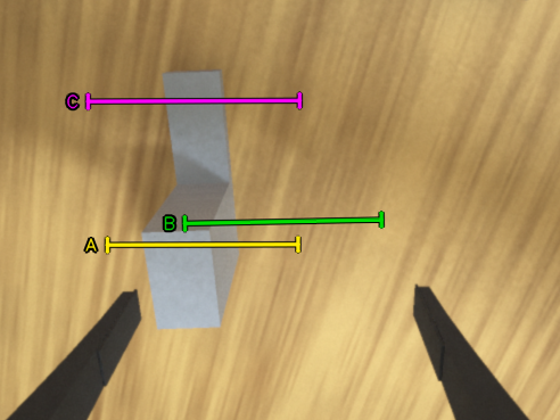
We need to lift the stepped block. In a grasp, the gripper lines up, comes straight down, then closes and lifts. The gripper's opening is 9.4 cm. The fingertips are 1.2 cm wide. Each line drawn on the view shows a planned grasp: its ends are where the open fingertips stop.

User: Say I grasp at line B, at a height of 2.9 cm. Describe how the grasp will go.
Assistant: A finger hits the stepped block on the way in.
